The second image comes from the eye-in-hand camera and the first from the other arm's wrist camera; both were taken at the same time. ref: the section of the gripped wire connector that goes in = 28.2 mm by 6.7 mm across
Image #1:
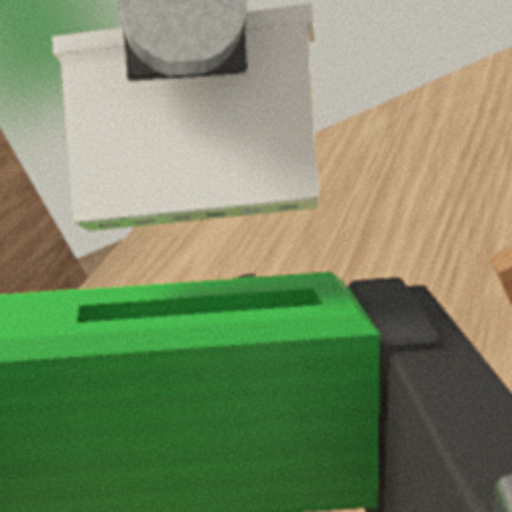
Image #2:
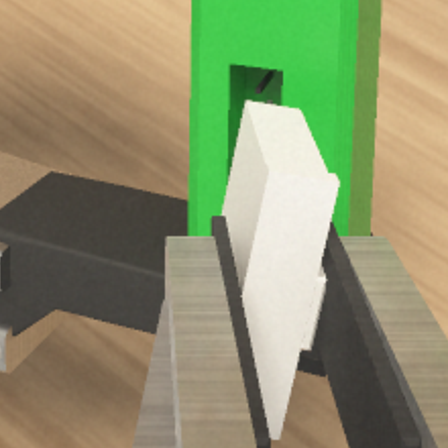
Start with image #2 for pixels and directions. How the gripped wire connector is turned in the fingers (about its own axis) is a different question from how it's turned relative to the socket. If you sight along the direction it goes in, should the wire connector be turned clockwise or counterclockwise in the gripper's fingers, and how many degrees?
Counterclockwise, 10.1 degrees
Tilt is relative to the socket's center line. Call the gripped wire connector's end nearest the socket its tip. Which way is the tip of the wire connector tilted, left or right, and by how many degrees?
Left, 21.8 degrees
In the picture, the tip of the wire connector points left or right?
left
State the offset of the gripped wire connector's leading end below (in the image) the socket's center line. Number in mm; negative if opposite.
0.7
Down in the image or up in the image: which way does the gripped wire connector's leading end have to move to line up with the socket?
Up
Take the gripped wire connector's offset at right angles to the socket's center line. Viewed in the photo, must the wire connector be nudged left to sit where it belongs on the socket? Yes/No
Yes
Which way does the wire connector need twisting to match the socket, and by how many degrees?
Counterclockwise, 10.1°
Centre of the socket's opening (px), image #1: x=197, y=305
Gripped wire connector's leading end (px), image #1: x=197, y=216
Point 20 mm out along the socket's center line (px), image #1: x=188, y=132
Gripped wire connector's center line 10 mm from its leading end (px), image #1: x=191, y=130
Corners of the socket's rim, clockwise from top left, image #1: x=78, y=305, x=313, y=288, x=323, y=305, x=76, y=323
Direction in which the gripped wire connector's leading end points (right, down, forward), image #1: [0.07, 1.00, 0.03]
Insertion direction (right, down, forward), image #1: [0.06, 0.92, 0.40]
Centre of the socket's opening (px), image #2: x=253, y=170
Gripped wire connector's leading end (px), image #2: x=249, y=210
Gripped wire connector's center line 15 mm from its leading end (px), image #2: x=265, y=275
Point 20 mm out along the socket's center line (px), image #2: x=208, y=239
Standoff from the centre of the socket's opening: 10.1 mm
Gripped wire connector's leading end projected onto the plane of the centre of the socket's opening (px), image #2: x=269, y=177
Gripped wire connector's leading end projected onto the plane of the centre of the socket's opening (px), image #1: x=202, y=299
